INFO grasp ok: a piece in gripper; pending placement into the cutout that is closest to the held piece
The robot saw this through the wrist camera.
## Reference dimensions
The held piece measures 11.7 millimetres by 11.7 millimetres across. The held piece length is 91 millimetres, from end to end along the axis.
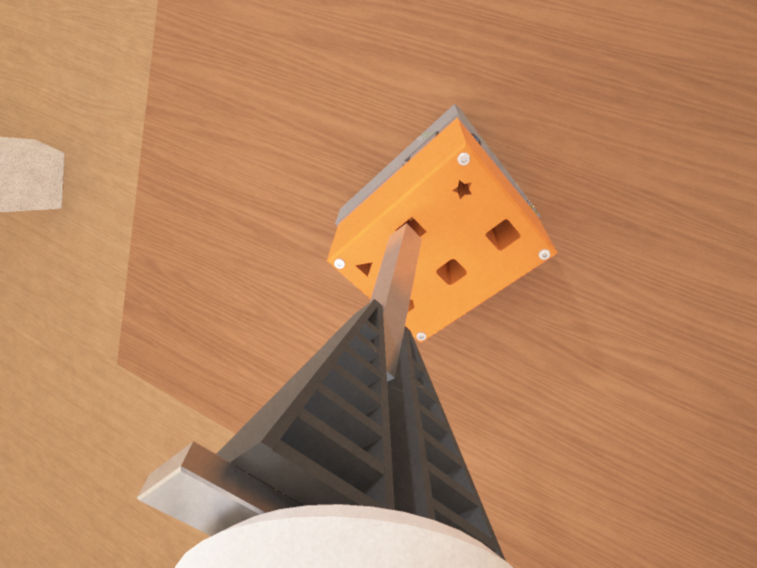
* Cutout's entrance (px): (411, 231)
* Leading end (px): (405, 237)
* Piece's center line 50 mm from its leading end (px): (390, 299)
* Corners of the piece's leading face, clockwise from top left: (389, 235), (406, 223), (421, 239), (405, 250)
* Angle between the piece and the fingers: 8 degrees
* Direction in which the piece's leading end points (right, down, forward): [0.17, -0.62, 0.77]
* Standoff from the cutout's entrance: 11.7 mm
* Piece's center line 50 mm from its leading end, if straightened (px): (403, 292)
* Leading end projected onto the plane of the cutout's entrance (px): (406, 227)
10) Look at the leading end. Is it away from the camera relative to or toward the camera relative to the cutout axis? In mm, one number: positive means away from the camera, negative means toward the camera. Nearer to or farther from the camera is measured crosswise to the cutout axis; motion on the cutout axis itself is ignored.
-2.3
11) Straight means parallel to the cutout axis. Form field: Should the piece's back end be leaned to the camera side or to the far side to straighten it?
The back end should be leaned 5° to the camera side.
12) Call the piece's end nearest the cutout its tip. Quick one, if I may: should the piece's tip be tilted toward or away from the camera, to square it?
Away
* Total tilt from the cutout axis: 8 degrees
